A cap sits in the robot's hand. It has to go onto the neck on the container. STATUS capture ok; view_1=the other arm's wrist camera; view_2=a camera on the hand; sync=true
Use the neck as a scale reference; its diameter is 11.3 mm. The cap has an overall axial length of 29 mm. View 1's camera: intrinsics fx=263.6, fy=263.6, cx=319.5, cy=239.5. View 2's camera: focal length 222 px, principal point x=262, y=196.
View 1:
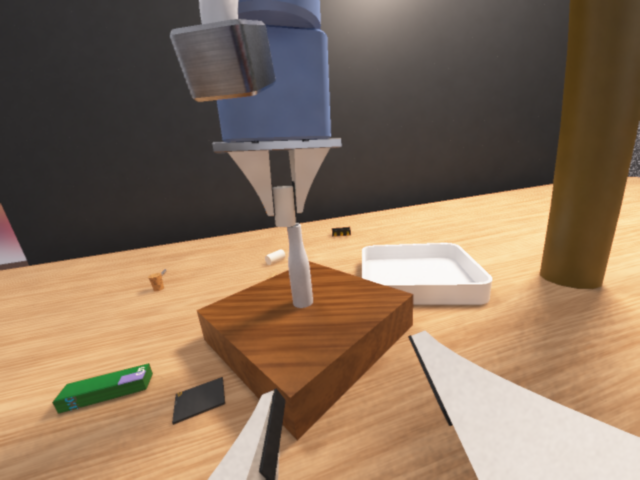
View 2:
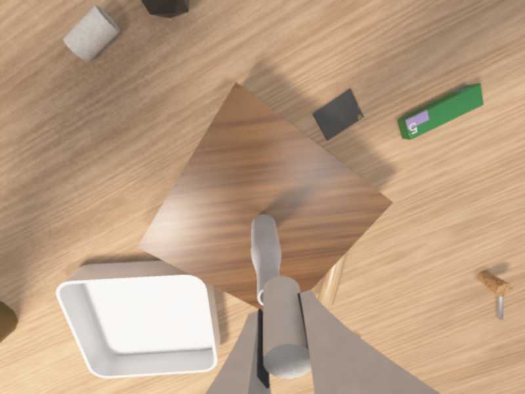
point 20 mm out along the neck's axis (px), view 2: x=274, y=340
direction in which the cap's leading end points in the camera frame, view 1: [0.05, 0.95, 0.30]

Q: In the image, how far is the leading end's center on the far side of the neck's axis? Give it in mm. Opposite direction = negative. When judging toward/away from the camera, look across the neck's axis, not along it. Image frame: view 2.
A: -4.8

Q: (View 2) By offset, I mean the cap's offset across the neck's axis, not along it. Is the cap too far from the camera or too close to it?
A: Too close to the camera, by 4.8 mm.
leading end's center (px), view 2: x=281, y=290
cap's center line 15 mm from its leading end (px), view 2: x=284, y=321
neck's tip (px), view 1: x=293, y=225
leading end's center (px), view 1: x=285, y=225
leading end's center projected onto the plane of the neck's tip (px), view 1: x=286, y=227
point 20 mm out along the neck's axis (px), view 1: x=290, y=200
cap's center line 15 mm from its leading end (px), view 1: x=284, y=206
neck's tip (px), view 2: x=270, y=297
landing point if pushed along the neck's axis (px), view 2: x=280, y=287

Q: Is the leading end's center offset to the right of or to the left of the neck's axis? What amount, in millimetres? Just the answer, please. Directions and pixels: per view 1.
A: 6.0 mm left

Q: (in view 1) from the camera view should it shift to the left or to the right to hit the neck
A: to the right
